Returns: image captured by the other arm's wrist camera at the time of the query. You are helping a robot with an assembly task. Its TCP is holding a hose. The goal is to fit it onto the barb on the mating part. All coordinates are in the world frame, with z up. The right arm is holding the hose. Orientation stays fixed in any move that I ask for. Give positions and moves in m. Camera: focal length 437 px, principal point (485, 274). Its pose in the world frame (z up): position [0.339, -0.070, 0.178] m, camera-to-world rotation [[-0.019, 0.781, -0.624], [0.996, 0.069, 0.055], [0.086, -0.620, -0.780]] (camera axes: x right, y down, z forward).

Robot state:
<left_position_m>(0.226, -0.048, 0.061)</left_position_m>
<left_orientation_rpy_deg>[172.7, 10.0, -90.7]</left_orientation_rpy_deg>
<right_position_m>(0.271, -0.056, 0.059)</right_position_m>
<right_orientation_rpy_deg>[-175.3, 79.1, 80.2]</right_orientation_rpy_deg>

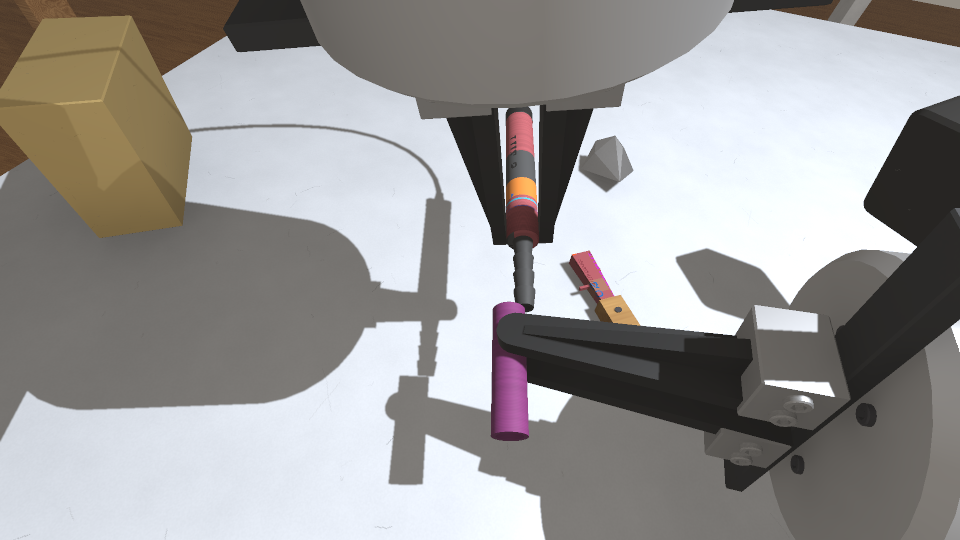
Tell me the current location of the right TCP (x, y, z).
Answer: (0.271, -0.056, 0.059)
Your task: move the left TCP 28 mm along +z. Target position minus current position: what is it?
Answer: (0.000, 0.000, 0.028)
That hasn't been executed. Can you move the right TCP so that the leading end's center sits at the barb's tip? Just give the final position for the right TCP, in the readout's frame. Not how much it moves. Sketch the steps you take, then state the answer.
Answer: Now at (0.271, -0.056, 0.059)
Move by (0.000, 0.005, 0.001)
x: 0.271 + 0.000 = 0.271
y: -0.056 + 0.005 = -0.051
z: 0.059 + 0.001 = 0.060
=> (0.271, -0.051, 0.060)
